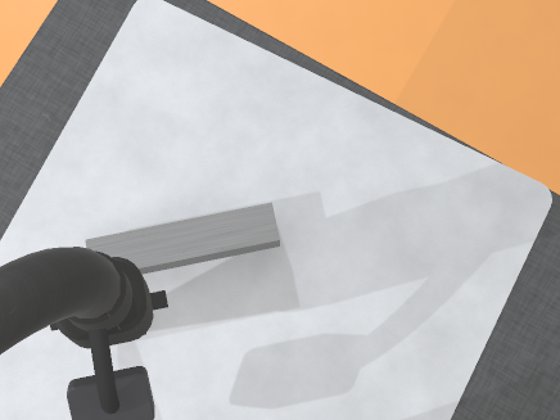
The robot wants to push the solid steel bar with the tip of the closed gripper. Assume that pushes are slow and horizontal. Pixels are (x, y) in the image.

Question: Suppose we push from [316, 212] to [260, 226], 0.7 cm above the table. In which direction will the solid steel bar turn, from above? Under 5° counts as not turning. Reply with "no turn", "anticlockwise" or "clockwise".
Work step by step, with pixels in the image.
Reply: In the image, it goes mostly left.
The center of mass is at [183, 243].
The push's line passes through the center of mass.
Pushing left, through the center of mass, slides it with almost no turn.
Answer: no turn
